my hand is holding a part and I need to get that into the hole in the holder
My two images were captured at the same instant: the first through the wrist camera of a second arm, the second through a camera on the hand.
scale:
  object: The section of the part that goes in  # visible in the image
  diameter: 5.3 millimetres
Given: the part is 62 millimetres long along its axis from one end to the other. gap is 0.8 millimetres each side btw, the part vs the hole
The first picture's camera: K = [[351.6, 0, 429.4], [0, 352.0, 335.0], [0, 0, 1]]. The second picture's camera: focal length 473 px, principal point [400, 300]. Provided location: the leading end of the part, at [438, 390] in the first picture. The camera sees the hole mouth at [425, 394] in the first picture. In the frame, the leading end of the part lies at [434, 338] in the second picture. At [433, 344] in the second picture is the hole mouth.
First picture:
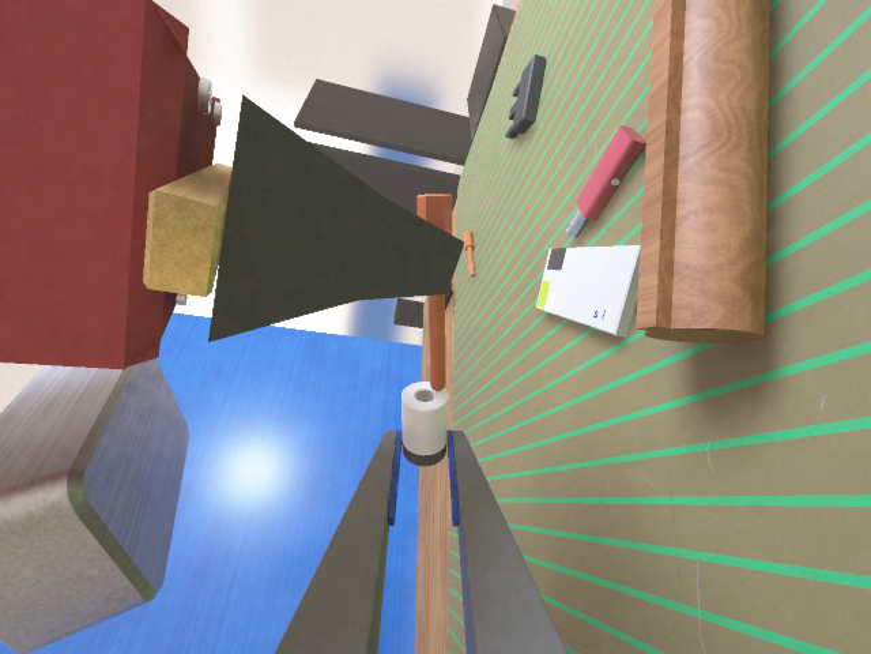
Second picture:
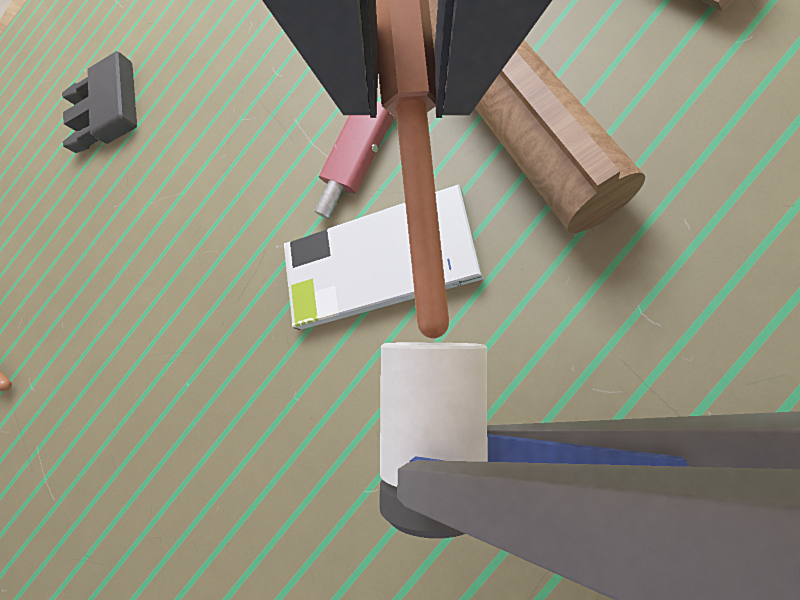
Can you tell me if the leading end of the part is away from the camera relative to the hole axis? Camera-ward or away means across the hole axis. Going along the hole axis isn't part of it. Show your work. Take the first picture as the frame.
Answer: The first picture: leading end at [438, 390], hole at [425, 394]
The second picture: leading end at [434, 338], hole at [433, 344]
Let g be the gap along the axis, d the offset away from the first picture's camera, and s the offset to the right in the first picture
s ≈ 4.4 mm
In the first picture it looks 1.5 mm out along the axis: 0.8 g + 0.6 d - 0.01 s = 1.5
In the second picture it looks 0.2 mm across the axis (right is positive): -0.92 d + 0.39 s = 0.2
Solving: g = 0.7 mm, d = 1.6 mm
Answer: Yes

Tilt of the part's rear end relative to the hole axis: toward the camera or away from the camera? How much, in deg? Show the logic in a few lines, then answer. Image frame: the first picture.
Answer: Leading end at [438, 390]
50 mm back along its center line: [435, 239]
If it were straight, that would be at [442, 242]
The difference has a component of 3.7 px away from the camera
At about 0.77 px/mm, that's 3.7 / 0.77 = 4.8 mm
Its rear end leans asin(4.8 / 50) = 6° that way, so its leading end points toward the camera
Answer: Away, 6°

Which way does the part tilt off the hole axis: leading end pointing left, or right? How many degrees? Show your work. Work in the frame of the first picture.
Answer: Leading end at [438, 390]
50 mm back along its center line: [435, 239]
If it were straight, that would be at [442, 242]
The difference has a component of 7.3 px left
At about 3.52 px/mm, that's 7.3 / 3.52 = 2.1 mm
Its rear end leans asin(2.1 / 50) = 2° that way, so its leading end points right
Answer: Right, 2°

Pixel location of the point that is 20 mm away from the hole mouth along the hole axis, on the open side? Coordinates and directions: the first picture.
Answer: [425, 342]

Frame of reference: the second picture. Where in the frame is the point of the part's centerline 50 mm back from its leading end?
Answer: [404, 46]

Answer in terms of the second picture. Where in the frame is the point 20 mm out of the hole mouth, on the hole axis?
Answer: [433, 216]

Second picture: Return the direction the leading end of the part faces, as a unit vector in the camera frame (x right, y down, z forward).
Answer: [0.10, 0.99, -0.06]

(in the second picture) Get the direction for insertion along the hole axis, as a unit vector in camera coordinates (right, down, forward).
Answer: [-0.01, 1.00, -0.06]

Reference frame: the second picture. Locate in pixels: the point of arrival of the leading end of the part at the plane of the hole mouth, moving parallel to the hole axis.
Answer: [434, 343]

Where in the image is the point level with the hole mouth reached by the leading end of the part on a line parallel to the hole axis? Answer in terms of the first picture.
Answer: [438, 392]

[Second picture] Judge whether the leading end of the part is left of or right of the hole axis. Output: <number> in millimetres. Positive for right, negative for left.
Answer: 0.2

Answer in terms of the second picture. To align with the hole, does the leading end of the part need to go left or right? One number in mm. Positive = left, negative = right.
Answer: 0.2
